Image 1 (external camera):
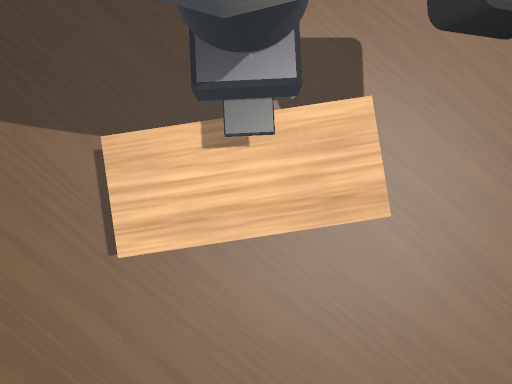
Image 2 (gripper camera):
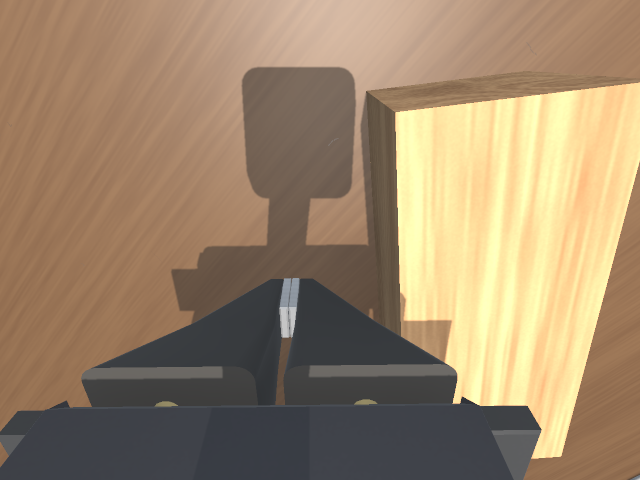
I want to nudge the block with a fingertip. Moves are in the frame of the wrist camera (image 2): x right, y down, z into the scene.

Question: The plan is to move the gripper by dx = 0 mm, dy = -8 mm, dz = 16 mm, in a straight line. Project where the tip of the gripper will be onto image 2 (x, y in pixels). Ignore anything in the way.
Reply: (295, 264)

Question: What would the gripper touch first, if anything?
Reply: Nothing
